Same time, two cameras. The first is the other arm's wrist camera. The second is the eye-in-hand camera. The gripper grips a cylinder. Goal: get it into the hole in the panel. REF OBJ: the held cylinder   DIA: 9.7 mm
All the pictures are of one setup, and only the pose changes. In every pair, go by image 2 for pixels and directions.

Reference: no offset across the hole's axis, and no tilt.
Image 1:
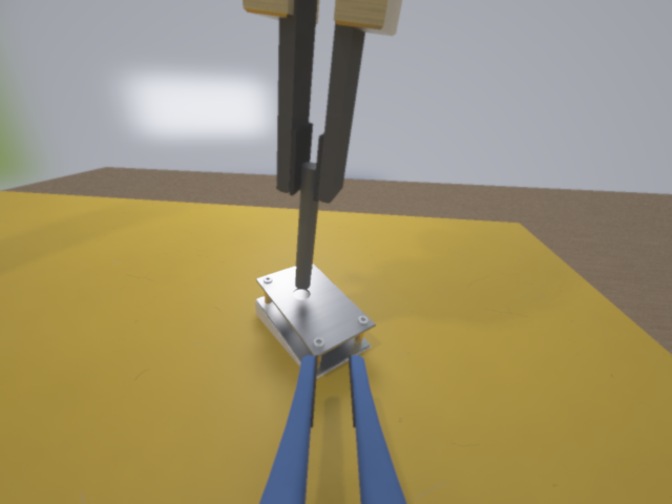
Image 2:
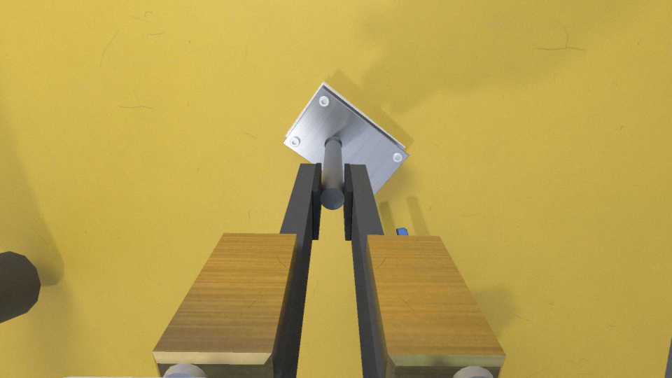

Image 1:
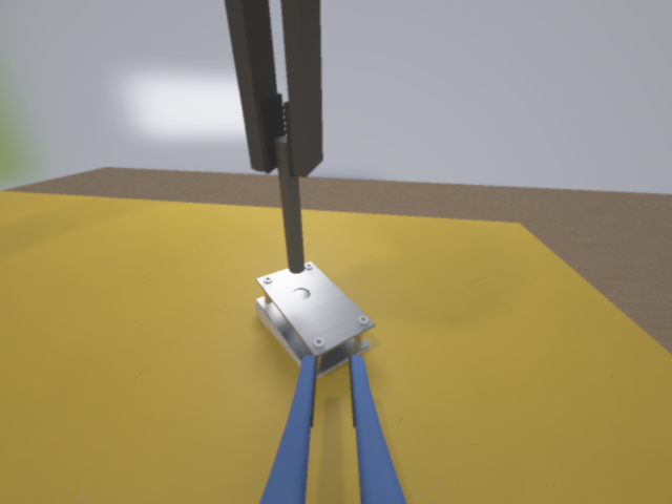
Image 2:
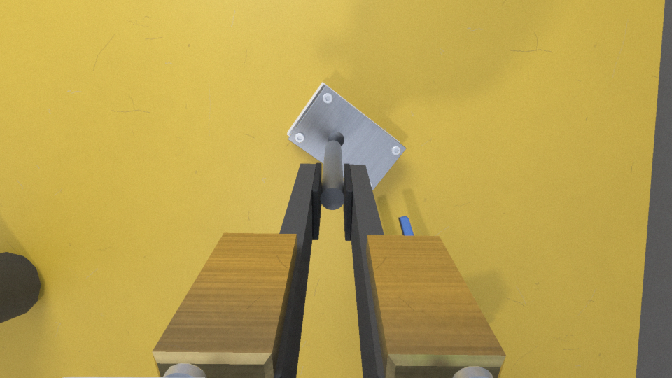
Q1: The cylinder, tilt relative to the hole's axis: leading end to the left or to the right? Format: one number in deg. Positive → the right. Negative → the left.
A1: 6.0
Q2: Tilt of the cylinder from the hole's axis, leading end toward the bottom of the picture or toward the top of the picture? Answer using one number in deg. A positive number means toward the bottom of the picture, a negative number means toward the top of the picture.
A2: -3.4
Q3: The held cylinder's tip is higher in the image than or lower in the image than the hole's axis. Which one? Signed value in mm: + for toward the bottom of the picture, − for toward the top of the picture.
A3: 1.2
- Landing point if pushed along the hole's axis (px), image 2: [330, 142]

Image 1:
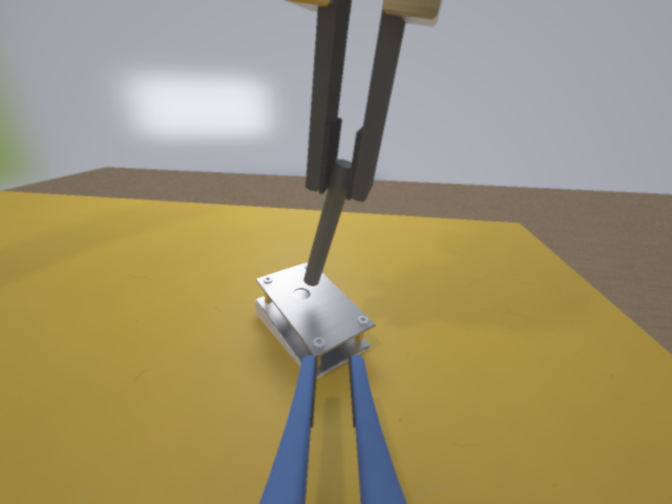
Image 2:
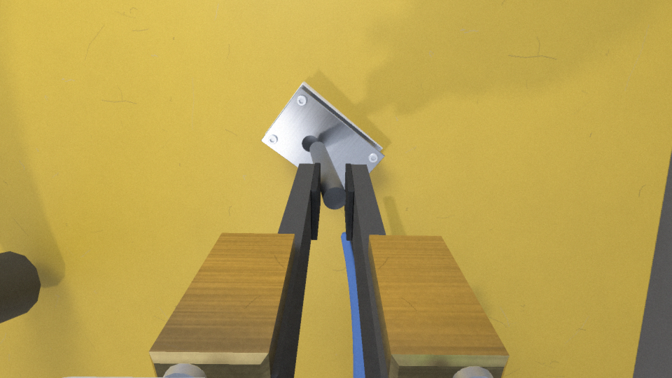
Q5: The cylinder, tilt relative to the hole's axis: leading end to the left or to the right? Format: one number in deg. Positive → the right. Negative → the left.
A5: -8.0
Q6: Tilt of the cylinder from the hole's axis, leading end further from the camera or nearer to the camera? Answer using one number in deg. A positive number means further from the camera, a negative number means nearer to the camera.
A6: 1.9
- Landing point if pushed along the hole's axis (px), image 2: [318, 144]

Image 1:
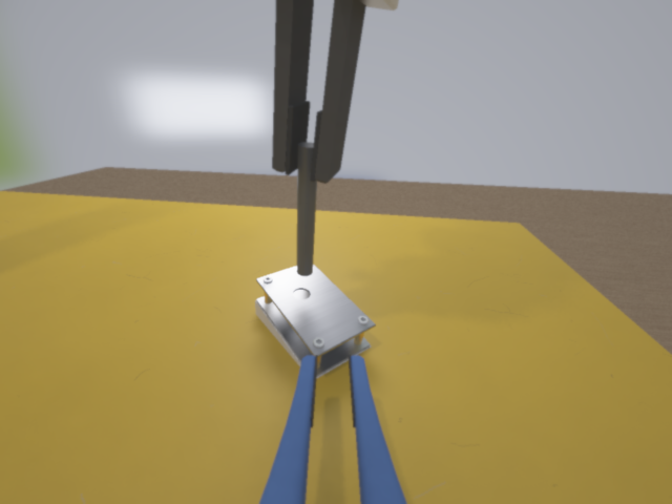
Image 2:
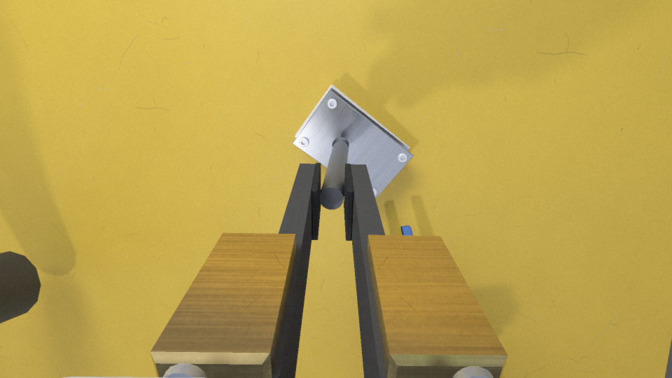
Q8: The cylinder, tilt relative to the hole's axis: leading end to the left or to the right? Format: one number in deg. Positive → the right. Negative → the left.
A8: 2.7
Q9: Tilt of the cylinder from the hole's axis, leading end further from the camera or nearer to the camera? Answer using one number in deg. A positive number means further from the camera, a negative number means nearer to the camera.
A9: 0.3
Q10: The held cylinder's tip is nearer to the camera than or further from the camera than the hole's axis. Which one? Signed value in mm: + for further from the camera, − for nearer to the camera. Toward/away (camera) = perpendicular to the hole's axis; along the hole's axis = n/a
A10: -2.1
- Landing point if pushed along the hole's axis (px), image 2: [340, 142]

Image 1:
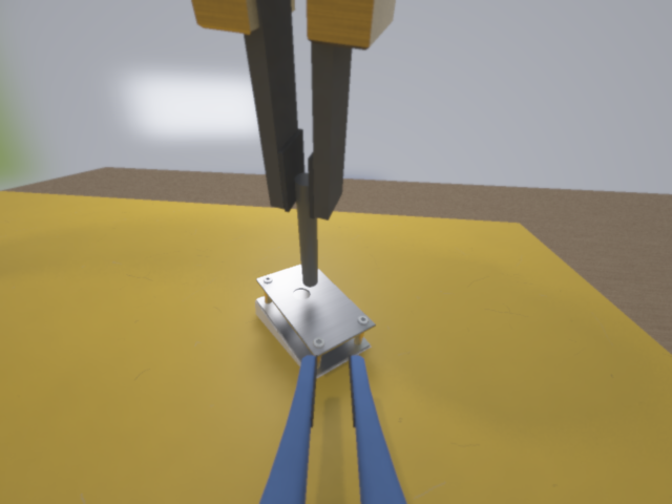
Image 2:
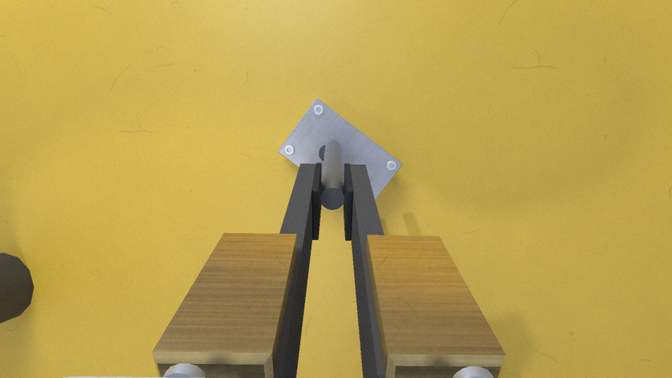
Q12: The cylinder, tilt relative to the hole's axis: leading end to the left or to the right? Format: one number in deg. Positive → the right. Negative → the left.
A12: 0.7
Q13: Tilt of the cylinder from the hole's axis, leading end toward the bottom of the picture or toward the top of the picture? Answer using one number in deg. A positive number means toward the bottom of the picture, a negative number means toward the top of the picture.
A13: -14.9
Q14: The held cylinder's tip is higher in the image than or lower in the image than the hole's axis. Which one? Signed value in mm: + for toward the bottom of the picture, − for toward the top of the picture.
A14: -3.4
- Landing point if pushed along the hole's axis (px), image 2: [333, 148]
